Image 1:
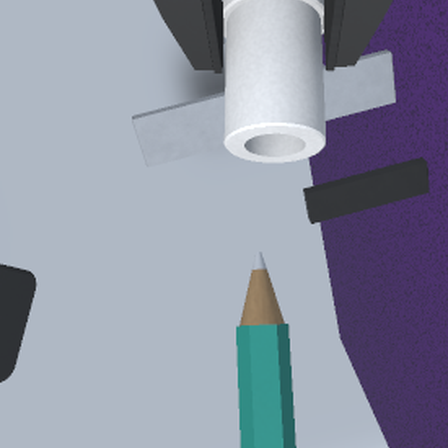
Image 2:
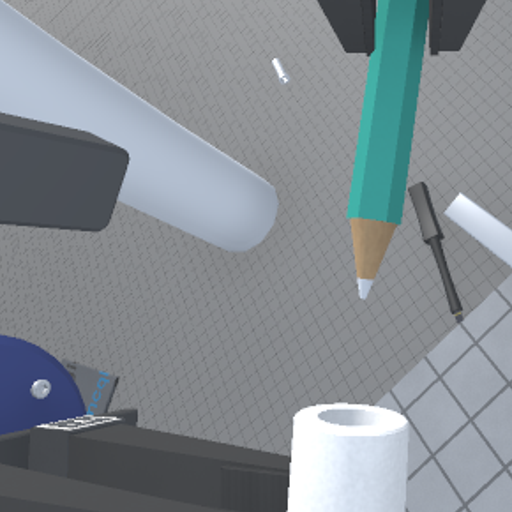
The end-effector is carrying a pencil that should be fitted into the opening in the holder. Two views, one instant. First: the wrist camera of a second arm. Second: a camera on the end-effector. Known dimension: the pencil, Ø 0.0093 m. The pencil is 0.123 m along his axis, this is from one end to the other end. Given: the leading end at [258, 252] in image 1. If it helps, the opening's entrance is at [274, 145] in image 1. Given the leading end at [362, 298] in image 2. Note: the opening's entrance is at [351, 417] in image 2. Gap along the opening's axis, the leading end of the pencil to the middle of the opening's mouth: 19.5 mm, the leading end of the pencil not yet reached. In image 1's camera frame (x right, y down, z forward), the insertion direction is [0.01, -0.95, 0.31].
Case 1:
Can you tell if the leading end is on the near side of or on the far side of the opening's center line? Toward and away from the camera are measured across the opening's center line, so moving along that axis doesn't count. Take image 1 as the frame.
far side
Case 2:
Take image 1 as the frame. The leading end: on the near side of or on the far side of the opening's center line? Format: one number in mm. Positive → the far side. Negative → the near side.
2.8
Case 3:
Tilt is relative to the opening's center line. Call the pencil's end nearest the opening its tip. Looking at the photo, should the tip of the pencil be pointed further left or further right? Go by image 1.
It should be pointed further right.
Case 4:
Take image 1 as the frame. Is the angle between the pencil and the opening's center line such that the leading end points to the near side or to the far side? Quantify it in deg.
near side, 3.9 deg
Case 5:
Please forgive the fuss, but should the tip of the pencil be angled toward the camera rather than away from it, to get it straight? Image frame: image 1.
No
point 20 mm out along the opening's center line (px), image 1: [276, 251]
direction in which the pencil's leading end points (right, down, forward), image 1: [-0.04, -0.97, 0.25]
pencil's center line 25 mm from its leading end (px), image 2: [383, 150]
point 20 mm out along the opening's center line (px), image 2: [359, 294]
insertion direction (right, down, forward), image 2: [-0.06, 0.99, -0.16]
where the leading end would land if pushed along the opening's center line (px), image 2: [355, 423]
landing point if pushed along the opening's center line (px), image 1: [258, 151]
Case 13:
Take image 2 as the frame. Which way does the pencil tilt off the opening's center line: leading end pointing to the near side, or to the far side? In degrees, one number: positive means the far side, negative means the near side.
-0.1
